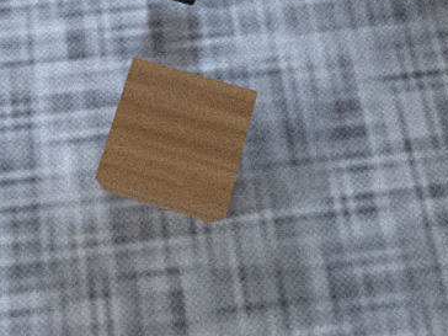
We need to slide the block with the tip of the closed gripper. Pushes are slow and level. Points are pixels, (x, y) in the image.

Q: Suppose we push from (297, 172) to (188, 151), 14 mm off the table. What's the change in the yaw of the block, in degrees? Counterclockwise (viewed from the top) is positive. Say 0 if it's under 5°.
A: 0
